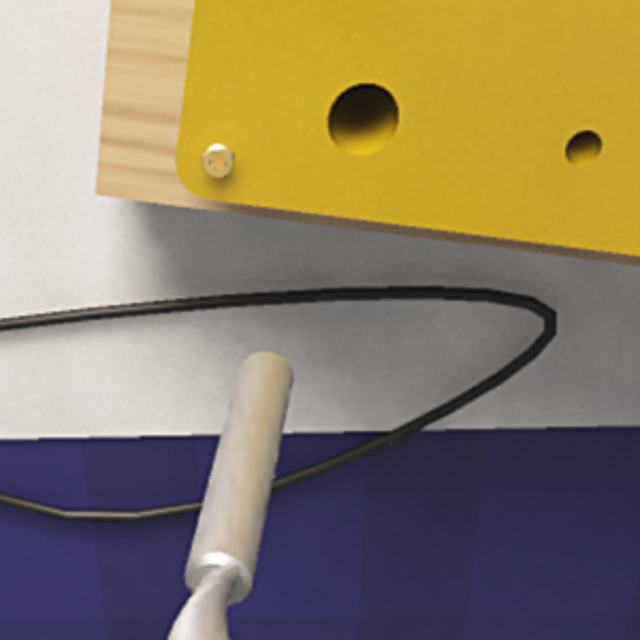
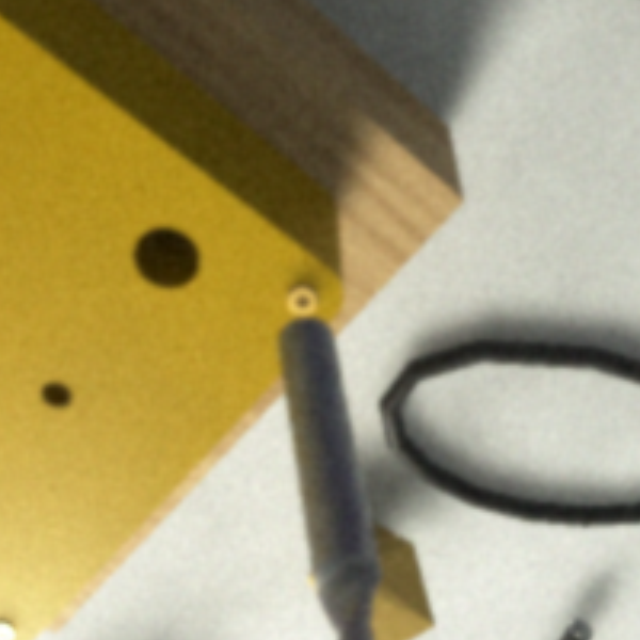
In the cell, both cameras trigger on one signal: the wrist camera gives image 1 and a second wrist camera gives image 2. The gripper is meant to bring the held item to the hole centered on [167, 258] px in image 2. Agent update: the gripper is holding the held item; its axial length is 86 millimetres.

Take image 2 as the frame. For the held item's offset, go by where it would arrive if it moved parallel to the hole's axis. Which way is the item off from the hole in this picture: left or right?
right
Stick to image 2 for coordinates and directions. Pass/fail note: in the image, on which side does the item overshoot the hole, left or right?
Right
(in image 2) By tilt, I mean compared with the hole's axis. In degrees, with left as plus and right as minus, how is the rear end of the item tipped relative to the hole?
-5°
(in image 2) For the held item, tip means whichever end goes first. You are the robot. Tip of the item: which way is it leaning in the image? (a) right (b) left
b
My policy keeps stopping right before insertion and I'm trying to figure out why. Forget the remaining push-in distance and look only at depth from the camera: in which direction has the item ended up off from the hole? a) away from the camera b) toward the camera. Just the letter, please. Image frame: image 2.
b
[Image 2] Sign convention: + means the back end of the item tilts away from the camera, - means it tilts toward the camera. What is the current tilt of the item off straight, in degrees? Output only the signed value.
+3
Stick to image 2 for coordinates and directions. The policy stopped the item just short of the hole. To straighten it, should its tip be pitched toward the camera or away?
Its tip should be pitched away from the camera.
